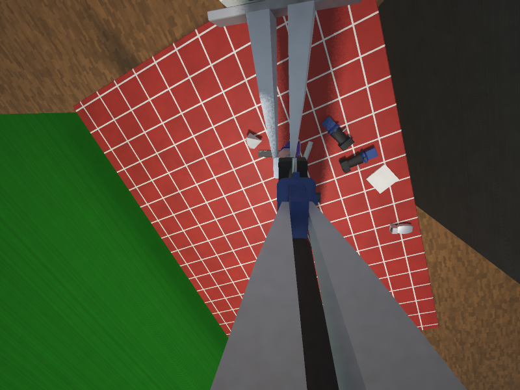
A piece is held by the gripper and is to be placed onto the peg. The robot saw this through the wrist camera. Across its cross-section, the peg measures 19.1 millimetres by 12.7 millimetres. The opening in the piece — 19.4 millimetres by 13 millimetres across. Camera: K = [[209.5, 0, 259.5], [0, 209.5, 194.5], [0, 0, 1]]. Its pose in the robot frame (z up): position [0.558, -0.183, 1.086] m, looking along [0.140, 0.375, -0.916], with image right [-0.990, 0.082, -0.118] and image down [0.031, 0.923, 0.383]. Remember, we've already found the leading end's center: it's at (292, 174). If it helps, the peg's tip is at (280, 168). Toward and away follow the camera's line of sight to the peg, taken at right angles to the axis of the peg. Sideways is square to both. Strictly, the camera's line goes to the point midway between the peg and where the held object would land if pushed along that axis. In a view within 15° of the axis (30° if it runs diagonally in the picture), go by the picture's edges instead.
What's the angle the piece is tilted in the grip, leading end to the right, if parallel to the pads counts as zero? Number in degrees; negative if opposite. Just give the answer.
0.0
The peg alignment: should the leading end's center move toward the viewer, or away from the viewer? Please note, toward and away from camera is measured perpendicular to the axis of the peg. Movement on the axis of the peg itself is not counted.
away
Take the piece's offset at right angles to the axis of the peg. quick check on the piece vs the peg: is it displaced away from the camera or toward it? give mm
toward the camera, 5.7 mm
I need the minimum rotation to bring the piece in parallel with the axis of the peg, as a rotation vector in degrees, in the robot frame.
[0, 10, 0]
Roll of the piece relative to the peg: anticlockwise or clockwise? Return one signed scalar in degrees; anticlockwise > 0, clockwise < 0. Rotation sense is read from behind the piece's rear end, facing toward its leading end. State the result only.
+0.1
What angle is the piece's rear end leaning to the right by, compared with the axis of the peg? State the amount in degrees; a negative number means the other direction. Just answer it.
+8.9
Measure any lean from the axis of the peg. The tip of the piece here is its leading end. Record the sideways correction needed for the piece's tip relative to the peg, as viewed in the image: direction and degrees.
Right, 8.9°
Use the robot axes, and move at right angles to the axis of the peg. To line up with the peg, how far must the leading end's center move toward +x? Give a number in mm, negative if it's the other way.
+12.1
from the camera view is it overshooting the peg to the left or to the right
to the right
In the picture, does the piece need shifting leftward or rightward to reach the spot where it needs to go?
It needs shifting leftward.
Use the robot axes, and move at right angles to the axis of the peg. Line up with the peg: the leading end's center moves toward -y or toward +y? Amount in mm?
-y, 0.6 mm
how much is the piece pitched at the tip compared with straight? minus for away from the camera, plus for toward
-5.3°
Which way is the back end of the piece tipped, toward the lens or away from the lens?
Toward the lens
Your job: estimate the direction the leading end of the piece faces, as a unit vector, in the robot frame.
[0.02, 0.00, -1.00]
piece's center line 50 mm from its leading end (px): (296, 199)
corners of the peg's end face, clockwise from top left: (273, 157), (287, 157), (287, 178), (273, 178)
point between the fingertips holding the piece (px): (296, 205)
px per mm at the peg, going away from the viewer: 1.1
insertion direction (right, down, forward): [0.27, -0.38, 0.88]
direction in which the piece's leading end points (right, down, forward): [0.09, -0.38, 0.92]
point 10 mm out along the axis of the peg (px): (278, 171)
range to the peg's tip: 18.7 cm
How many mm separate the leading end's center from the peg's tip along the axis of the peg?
Hard to tell from this far: roughly 4 to 23 mm. A closer look would help.
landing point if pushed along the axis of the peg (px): (294, 168)
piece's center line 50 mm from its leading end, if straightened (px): (280, 199)
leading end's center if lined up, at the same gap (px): (276, 173)
